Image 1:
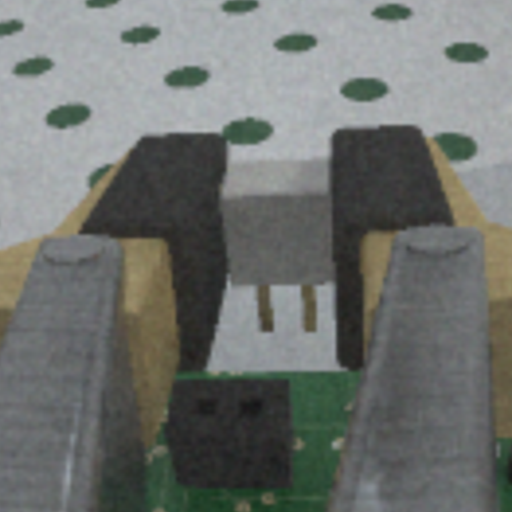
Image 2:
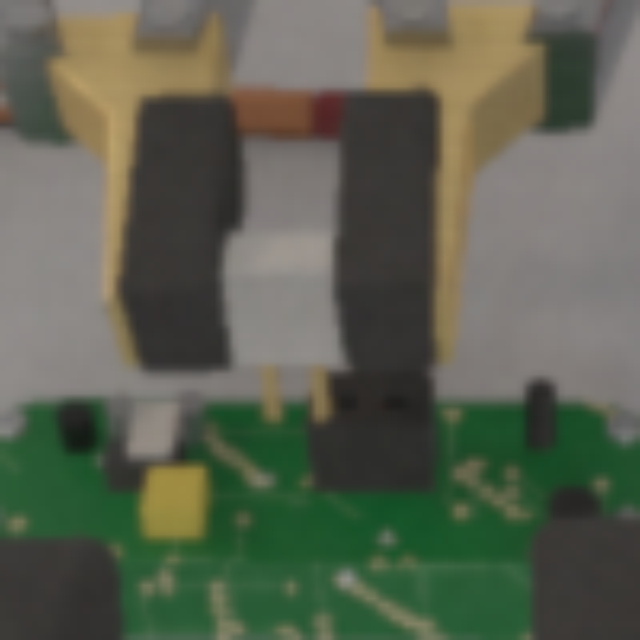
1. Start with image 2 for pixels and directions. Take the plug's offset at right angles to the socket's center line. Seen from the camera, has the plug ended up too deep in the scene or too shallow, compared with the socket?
Too shallow
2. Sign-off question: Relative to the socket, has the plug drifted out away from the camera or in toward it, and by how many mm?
In toward the camera, 6.9 mm
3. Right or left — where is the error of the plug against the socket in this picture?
Left
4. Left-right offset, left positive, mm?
8.0 mm
